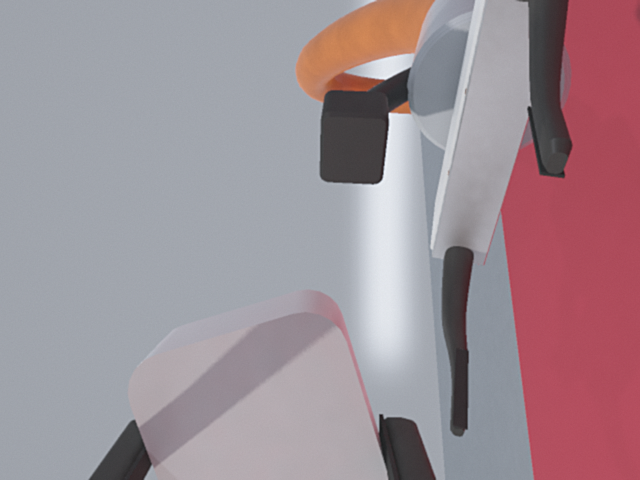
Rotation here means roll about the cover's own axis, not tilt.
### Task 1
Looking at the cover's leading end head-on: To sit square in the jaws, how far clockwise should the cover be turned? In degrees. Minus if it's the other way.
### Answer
-17
